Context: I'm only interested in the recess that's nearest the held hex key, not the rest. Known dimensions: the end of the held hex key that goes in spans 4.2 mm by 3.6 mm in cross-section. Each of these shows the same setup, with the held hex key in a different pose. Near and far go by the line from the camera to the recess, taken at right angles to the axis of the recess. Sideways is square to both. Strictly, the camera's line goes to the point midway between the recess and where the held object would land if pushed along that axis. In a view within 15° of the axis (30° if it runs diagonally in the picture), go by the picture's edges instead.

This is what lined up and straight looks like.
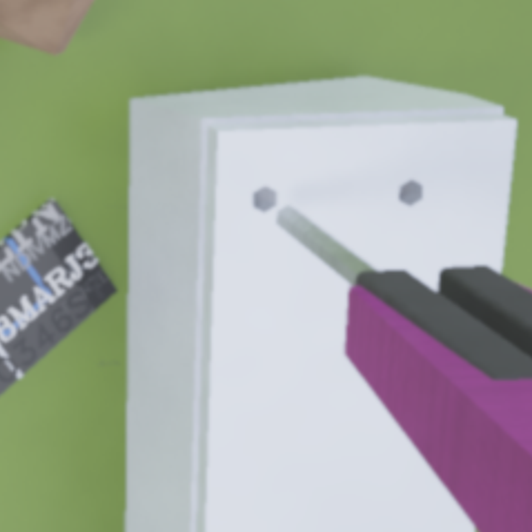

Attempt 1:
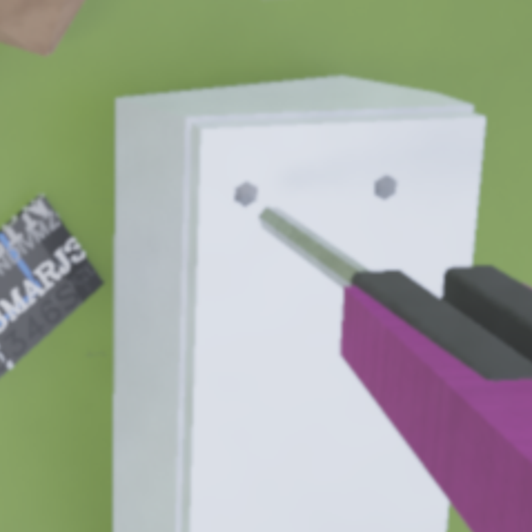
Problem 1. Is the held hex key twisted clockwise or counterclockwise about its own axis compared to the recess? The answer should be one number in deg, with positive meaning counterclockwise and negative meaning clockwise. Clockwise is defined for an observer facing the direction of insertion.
21

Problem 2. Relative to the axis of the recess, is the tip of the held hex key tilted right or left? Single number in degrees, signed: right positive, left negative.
-1
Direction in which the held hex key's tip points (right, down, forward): [-0.14, -0.29, 0.95]

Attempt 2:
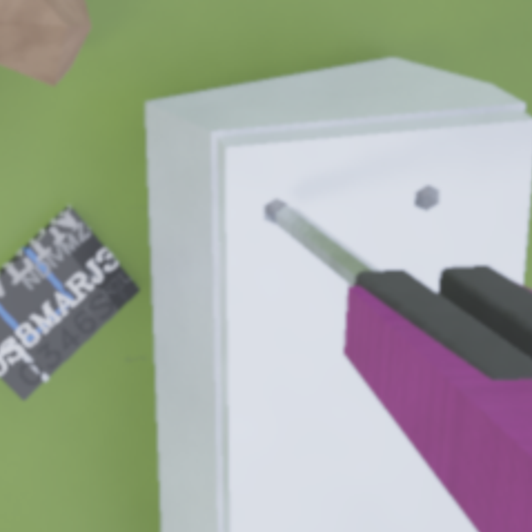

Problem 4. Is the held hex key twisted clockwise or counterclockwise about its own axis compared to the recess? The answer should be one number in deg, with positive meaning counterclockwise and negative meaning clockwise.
5

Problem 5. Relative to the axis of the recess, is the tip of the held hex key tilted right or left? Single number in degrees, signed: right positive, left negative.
-3
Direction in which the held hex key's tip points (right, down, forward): [-0.10, -0.29, 0.95]

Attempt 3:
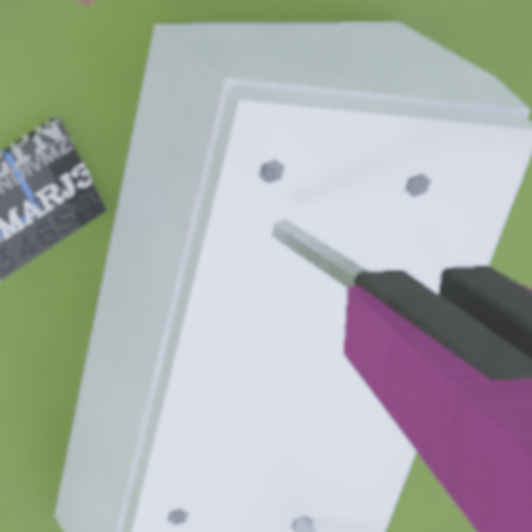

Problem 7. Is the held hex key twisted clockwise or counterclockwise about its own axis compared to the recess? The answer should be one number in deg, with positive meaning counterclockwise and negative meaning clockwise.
-1

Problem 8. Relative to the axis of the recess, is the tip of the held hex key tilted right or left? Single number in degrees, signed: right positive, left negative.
-11
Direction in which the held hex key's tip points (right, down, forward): [-0.11, -0.25, 0.96]

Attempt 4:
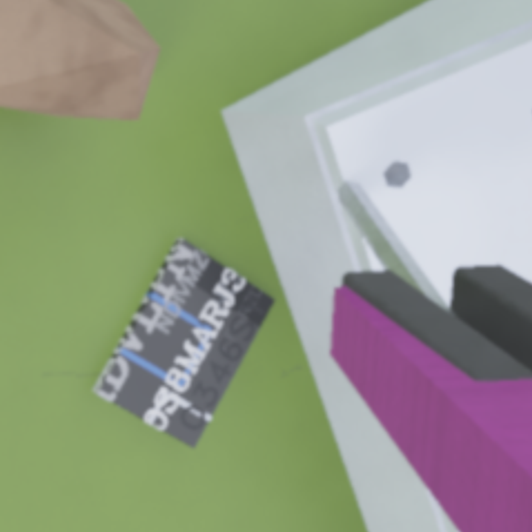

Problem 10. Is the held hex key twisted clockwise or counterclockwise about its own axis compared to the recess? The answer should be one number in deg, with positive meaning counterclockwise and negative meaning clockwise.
-1

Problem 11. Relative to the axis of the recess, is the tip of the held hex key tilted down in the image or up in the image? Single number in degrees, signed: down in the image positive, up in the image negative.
-8
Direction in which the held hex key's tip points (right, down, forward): [0.05, -0.37, 0.93]

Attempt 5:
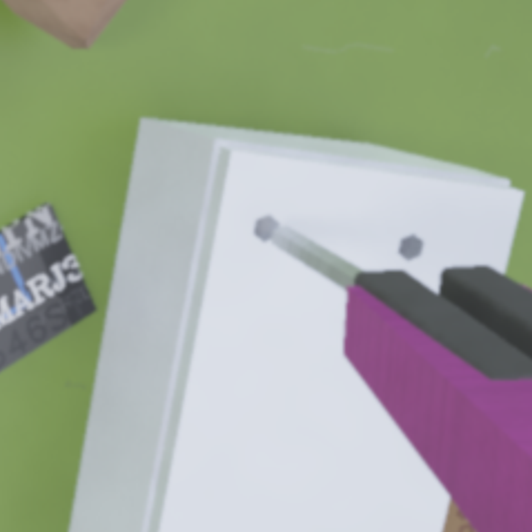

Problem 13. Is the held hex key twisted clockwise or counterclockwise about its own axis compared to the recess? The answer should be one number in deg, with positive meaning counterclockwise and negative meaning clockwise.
0

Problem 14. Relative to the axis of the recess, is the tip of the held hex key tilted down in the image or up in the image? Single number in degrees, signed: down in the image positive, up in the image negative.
0
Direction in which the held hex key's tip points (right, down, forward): [-0.11, -0.22, 0.97]

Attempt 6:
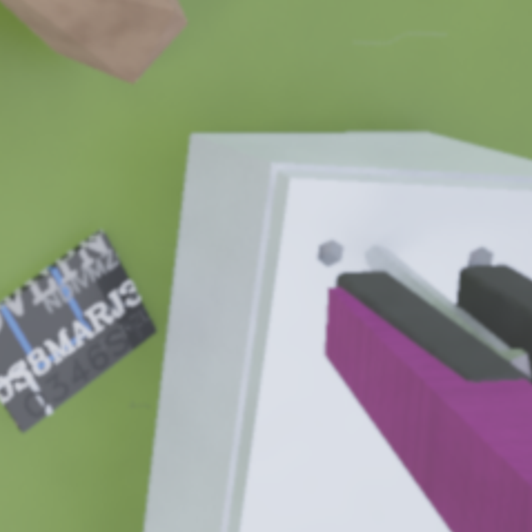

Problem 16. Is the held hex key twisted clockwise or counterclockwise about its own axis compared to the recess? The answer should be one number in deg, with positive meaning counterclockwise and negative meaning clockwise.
19

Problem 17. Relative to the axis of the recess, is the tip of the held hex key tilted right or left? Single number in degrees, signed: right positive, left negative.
13
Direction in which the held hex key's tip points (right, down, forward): [0.13, -0.16, 0.98]

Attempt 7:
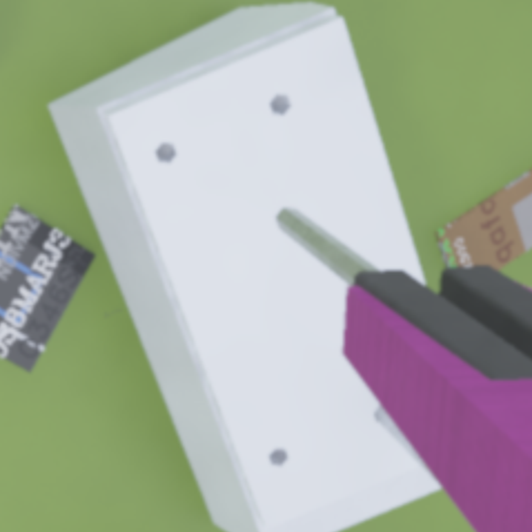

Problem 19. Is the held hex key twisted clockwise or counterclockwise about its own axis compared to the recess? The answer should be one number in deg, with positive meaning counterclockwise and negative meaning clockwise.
0

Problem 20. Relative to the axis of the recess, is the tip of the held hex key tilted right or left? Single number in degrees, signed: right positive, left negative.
0
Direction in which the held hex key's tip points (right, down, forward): [-0.10, -0.29, 0.95]
